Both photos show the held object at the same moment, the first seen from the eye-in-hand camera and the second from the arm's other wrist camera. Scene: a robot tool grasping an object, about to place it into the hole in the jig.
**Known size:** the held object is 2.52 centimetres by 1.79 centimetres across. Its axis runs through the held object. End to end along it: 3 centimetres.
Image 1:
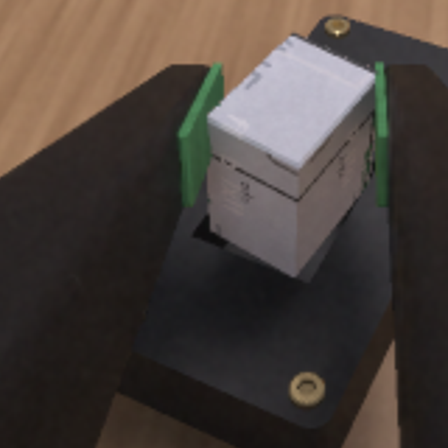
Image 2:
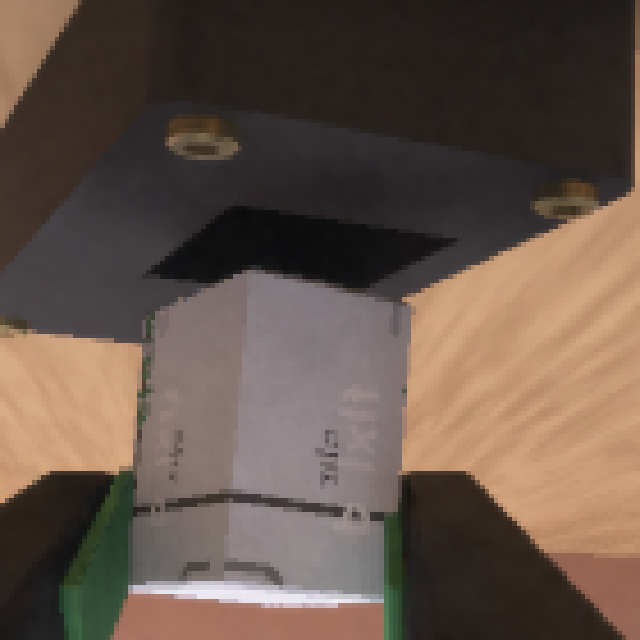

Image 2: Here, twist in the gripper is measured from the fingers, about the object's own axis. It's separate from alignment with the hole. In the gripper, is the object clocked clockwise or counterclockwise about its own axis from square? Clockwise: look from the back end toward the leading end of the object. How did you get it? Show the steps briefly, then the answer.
Across its leading end, its midline runs from (199, 290) to (345, 321)
Square in the fingers, that would run from (192, 300) to (356, 312)
So it's rolled about 31° clockwise
Answer: Clockwise
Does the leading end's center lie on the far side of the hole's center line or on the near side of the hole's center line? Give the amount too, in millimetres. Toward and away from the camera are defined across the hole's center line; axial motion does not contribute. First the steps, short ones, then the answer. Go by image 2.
Image 2: leading end at (274, 306), hole at (293, 258)
Image 1: leading end at (292, 207), hole at (288, 198)
Let g be the gap along the axis, d the offset away from image 2's camera, and s the offset to the right in image 2
s ≈ -1.8 mm
In image 2 it looks 5.0 mm out along the axis: 0.97 g + 0.25 d = 5.0
In image 1 it looks -1.8 mm out along the axis: 0.64 g + 0.76 d + 0.12 s = -1.8
Solving: g = 7.3 mm, d = -8.2 mm
Answer: 8.2 mm to the near side
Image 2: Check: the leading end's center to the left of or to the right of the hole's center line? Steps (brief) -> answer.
Leading end at (274, 306), hole at (293, 258)
Gap along the axis ≈ 7.3 mm
Pushed straight in, it lands at (276, 237)
Its miss has a component of 17.0 px left
Scale that way ≈ 9.44 px/mm
Offset = 17.0 / 9.44 = 1.8 mm
Answer: Left
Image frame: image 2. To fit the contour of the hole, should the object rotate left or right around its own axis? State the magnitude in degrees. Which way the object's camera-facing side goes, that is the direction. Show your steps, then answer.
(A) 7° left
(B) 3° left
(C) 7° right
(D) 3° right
Across its leading end, its midline runs from (199, 290) to (345, 321)
Matched to the hole, that would run from (195, 292) to (349, 320)
So it's rolled about 7° right
Answer: A
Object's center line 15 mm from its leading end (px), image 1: (293, 154)
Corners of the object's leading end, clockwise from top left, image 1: (290, 147), (364, 185), (293, 276), (214, 231)
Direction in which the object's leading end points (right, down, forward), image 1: [-0.08, 0.71, 0.70]
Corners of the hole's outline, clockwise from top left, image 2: (142, 275), (233, 204), (462, 239), (340, 301)
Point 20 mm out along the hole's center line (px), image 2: (286, 440)
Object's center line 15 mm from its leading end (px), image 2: (262, 450)
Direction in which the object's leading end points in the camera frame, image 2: [0.08, -0.99, 0.12]
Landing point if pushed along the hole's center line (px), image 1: (292, 232)
